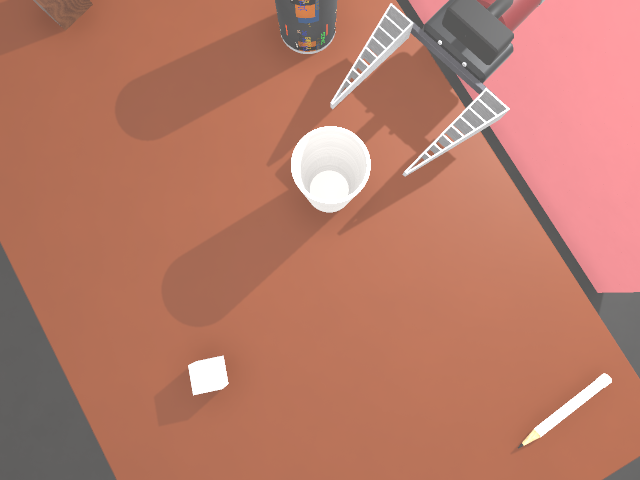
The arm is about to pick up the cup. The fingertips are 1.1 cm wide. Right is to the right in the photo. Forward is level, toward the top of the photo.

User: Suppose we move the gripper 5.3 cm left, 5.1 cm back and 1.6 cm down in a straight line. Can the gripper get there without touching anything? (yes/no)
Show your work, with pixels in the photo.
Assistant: Path of the gripper's tip: (367, 139) to (316, 192)
Height above the table: 5.0 cm to 3.4 cm
Nothing is in the way.
Answer: yes
